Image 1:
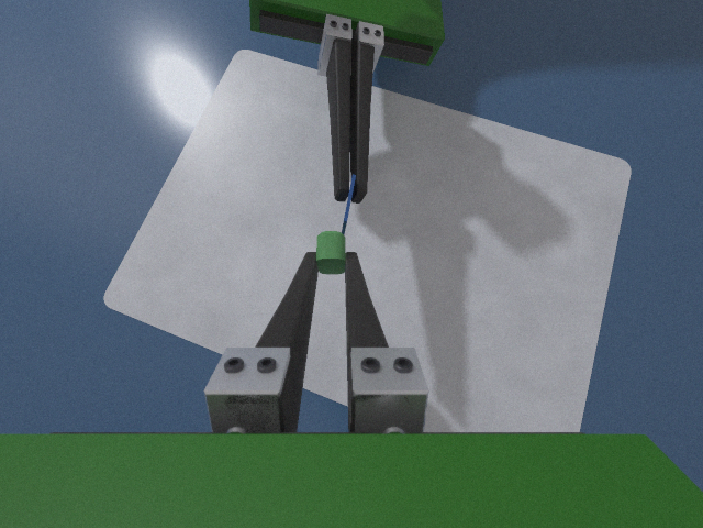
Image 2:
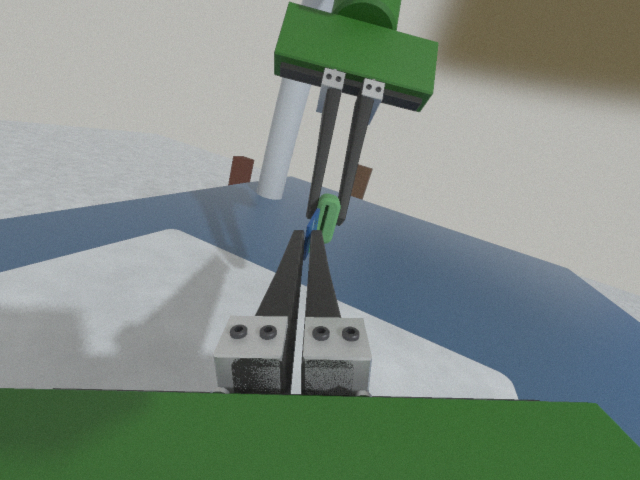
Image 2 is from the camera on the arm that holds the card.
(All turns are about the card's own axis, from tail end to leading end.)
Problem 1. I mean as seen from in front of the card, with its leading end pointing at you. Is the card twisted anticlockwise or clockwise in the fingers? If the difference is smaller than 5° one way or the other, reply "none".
Anticlockwise
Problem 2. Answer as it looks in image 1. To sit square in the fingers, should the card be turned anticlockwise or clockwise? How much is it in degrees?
8° clockwise
